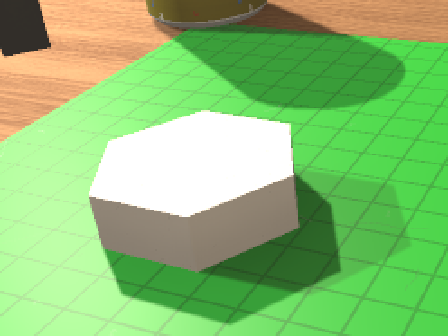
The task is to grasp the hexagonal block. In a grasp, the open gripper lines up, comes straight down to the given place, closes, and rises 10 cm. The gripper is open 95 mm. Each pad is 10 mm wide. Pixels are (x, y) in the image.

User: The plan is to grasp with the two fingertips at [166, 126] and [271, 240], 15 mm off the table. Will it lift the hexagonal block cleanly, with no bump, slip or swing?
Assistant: Yes
